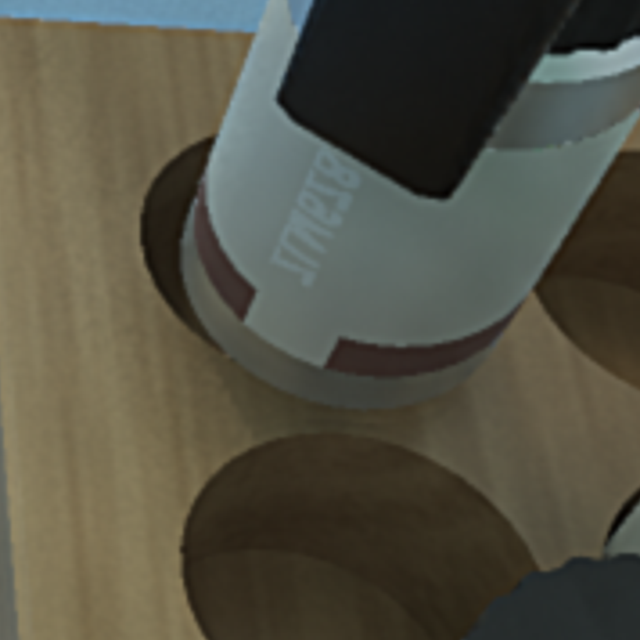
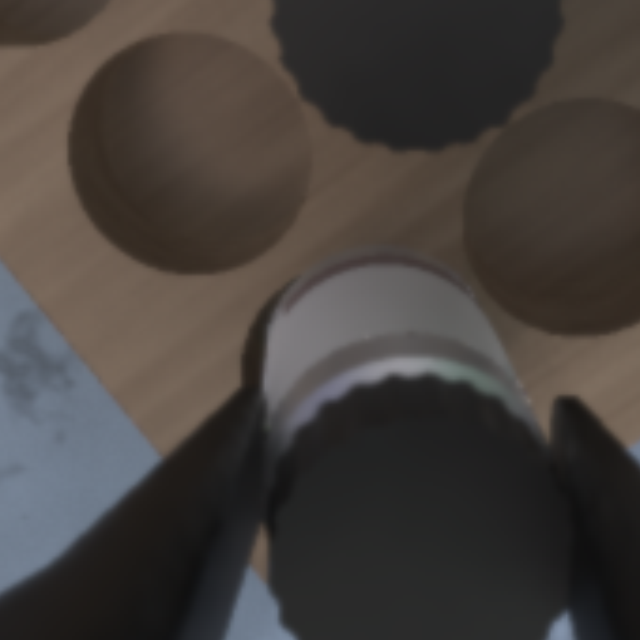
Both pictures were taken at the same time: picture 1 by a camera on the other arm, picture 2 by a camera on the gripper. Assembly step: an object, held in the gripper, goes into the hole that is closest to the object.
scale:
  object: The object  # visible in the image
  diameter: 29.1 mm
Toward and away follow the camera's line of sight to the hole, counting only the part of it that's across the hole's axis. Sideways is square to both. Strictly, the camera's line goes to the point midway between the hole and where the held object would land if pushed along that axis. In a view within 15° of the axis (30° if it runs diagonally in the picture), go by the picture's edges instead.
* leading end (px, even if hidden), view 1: (337, 283)
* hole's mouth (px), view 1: (306, 252)
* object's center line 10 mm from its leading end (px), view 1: (367, 221)
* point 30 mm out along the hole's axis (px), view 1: (420, 28)
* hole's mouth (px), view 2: (357, 375)
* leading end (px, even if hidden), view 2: (377, 349)
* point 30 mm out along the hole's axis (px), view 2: (343, 459)
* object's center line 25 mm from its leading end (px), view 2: (392, 416)
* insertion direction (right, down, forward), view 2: [0.02, -0.28, 0.96]
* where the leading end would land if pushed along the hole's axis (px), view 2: (377, 346)
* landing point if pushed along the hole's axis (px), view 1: (332, 292)
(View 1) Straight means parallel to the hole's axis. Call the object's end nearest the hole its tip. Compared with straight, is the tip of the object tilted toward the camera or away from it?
The tip is tilted 5.8° away from the camera.
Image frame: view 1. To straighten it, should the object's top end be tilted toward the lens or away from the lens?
Away from the lens, 5.8 degrees.
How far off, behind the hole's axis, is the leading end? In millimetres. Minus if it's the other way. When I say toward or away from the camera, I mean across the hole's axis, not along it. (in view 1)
-3
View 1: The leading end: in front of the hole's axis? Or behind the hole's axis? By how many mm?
in front, 3 mm
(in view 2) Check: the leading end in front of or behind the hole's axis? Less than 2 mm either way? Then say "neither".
in front
